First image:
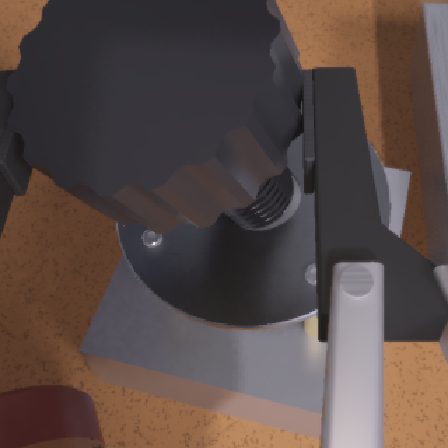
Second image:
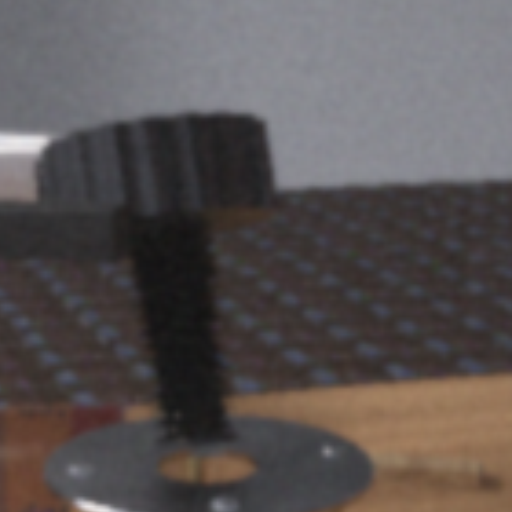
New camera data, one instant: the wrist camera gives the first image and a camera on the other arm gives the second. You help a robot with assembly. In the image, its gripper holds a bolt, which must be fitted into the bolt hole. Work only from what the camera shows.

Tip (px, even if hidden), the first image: (257, 192)
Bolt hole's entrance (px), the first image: (259, 193)
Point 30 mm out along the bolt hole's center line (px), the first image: (252, 119)
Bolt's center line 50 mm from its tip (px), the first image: (176, 99)
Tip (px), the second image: (197, 445)
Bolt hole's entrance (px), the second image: (207, 464)
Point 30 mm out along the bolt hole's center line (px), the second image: (203, 325)
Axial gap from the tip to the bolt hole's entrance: 4 mm
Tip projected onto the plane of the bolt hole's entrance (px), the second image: (197, 463)
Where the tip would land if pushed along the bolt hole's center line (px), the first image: (258, 200)
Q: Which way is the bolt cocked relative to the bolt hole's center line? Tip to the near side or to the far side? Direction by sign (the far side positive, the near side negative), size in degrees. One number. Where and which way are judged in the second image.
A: -18
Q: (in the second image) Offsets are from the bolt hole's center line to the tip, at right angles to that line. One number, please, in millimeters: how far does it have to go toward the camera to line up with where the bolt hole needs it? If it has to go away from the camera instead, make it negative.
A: +1 mm
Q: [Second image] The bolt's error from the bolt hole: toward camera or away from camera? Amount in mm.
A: Away from camera, 1 mm.
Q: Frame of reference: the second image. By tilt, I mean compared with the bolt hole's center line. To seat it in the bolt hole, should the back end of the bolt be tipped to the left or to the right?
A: right
